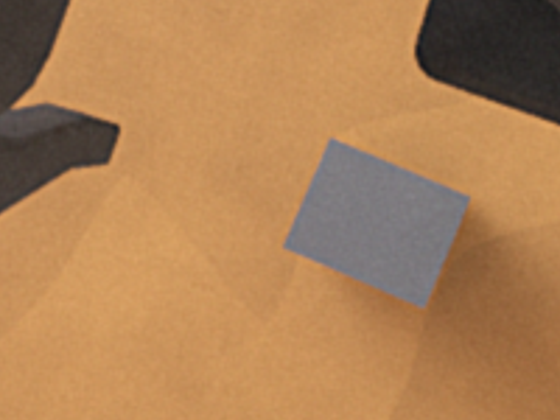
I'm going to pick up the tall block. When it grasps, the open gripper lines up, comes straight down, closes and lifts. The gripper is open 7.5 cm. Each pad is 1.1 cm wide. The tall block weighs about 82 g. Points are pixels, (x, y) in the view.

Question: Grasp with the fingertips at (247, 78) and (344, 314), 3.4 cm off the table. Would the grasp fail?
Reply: Yes
